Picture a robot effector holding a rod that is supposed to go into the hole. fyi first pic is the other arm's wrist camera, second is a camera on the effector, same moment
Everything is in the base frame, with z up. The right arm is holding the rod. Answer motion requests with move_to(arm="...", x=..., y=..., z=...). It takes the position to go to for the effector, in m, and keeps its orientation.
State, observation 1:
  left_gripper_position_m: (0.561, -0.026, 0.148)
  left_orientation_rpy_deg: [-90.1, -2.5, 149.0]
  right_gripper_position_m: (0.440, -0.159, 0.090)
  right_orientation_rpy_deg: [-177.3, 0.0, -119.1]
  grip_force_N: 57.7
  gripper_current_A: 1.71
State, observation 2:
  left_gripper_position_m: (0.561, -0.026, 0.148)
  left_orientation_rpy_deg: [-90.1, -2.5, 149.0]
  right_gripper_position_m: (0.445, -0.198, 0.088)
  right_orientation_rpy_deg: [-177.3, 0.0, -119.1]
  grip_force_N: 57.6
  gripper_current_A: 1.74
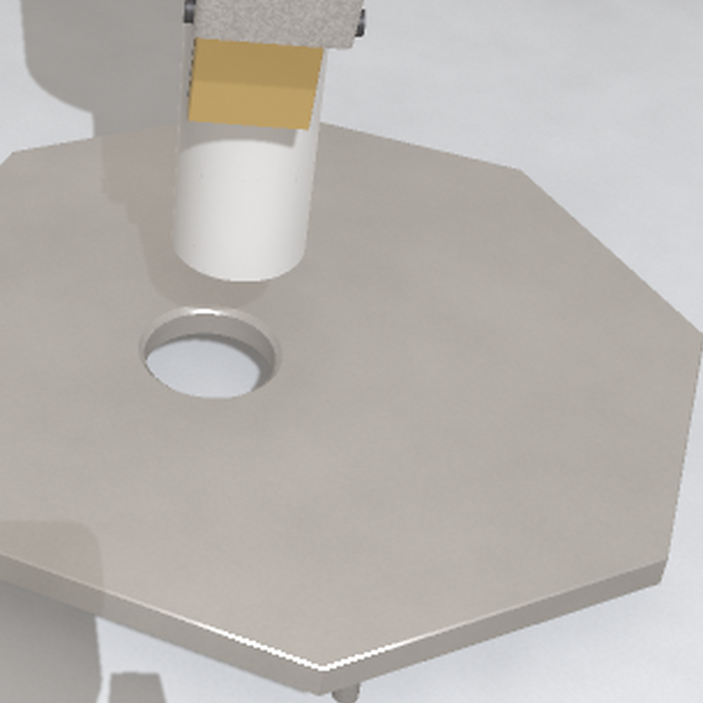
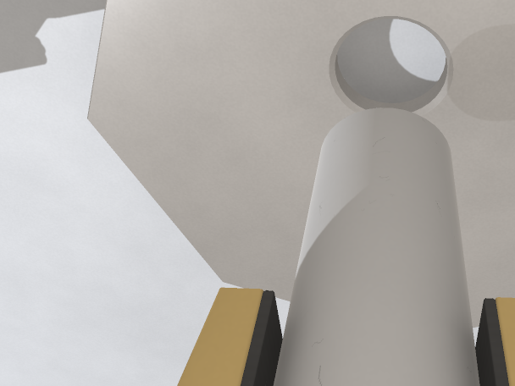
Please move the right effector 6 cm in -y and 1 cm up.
move_to(arm="right", x=0.445, y=-0.258, z=0.098)
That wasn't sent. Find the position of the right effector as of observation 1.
(0.440, -0.159, 0.090)
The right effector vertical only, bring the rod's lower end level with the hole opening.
move_to(arm="right", x=0.445, y=-0.198, z=0.058)
